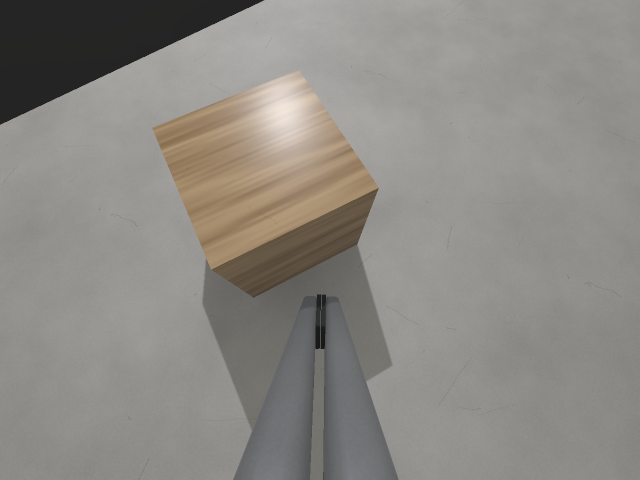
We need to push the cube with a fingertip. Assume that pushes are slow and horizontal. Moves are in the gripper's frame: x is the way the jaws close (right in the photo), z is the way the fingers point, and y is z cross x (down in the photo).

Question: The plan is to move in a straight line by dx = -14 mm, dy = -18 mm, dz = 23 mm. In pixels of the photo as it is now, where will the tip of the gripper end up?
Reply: (292, 238)

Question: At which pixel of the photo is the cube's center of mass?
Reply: (273, 196)

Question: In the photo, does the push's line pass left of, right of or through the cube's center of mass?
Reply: Through it

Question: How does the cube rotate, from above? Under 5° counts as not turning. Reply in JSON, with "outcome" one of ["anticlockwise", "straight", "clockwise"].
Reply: {"outcome": "straight"}
